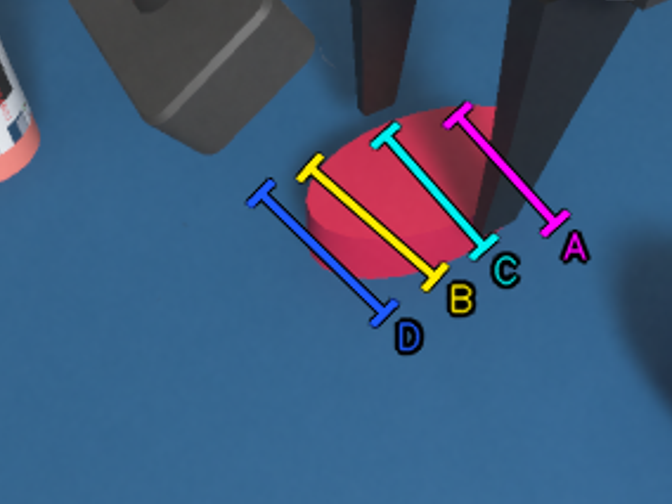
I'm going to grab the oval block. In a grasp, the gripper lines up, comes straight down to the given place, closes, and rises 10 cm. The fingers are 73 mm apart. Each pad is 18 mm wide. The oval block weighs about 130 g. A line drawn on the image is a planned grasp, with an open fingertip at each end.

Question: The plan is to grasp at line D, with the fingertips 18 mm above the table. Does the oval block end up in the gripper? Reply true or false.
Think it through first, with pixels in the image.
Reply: Open fingertips: (261, 193) and (384, 313)
Way in: clear.
The fingers overlap it by 10 mm from their tips.
They meet a corner or a slope.
That's too steep for friction to hold.
Answer: false
